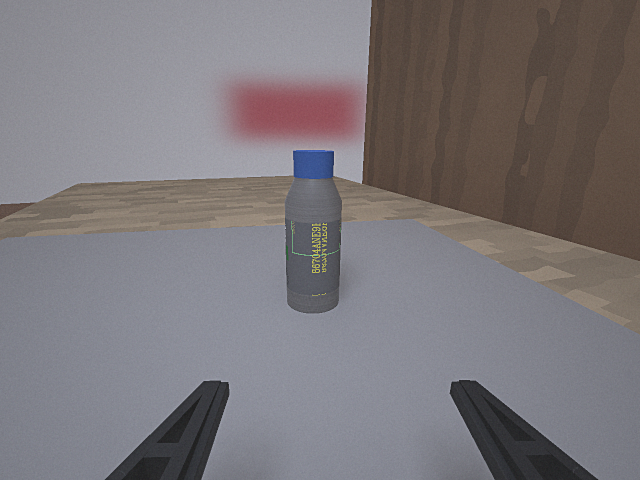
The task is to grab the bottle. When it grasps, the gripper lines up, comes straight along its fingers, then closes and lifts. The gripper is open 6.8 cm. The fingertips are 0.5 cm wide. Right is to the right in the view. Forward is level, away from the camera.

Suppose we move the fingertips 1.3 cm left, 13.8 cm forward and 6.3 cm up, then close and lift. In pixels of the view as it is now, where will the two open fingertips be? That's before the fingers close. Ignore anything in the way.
[259, 151] and [362, 152]

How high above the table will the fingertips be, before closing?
11.4 cm

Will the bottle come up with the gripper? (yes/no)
no

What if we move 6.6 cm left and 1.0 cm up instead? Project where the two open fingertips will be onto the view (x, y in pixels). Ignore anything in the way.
[3, 356] and [235, 356]

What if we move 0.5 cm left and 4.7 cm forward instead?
[248, 307] and [399, 308]

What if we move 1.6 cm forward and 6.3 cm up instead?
[227, 171] and [459, 173]
